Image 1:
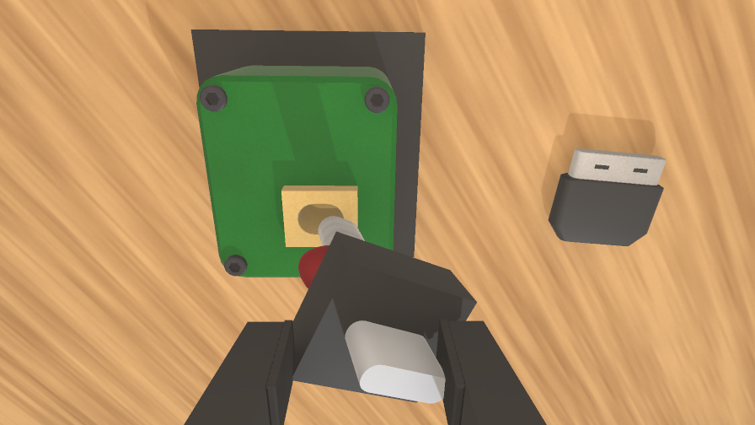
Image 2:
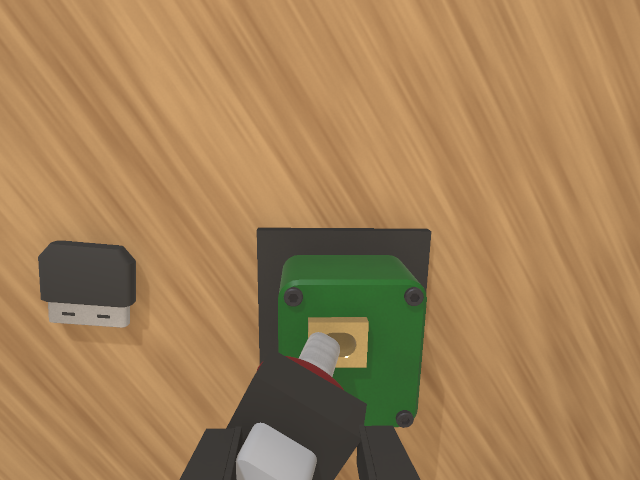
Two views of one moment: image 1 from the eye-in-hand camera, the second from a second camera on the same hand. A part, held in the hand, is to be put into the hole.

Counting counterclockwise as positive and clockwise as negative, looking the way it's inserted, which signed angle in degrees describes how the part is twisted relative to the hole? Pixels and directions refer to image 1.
-26°
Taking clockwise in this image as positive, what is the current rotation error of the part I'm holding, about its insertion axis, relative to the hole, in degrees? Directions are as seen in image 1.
+26°
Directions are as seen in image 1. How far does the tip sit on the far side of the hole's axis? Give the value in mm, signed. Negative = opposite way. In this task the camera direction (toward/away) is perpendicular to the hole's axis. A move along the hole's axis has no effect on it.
0.8
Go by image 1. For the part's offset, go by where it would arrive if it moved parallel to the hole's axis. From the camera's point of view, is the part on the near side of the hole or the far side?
The far side.
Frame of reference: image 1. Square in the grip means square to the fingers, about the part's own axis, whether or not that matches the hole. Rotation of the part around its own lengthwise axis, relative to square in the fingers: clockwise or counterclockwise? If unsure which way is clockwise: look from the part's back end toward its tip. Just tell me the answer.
Clockwise
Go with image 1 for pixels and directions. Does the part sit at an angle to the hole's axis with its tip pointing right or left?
Left
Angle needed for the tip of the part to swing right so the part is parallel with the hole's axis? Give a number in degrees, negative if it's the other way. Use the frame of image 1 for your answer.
14
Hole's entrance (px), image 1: [320, 219]
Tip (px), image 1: [338, 230]
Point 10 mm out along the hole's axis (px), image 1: [316, 235]
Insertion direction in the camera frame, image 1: [-0.02, -0.39, 0.92]
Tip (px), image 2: [324, 345]
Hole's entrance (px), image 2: [337, 345]
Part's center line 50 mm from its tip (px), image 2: [280, 455]
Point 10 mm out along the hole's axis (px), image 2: [340, 360]
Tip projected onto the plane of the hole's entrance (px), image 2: [323, 340]
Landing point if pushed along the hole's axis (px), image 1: [338, 225]
